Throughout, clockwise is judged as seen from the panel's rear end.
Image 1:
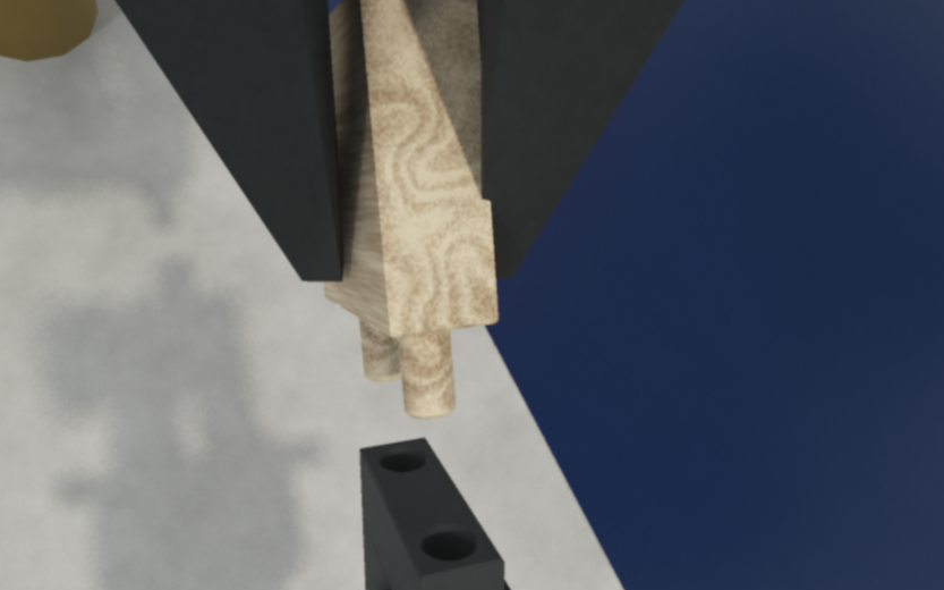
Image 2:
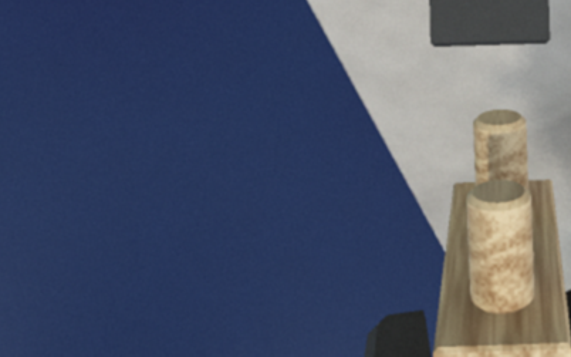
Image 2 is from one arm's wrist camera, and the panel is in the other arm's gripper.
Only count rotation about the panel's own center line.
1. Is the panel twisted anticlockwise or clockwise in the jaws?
Anticlockwise
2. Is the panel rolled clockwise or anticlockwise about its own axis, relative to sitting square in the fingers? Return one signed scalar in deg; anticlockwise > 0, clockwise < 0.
17
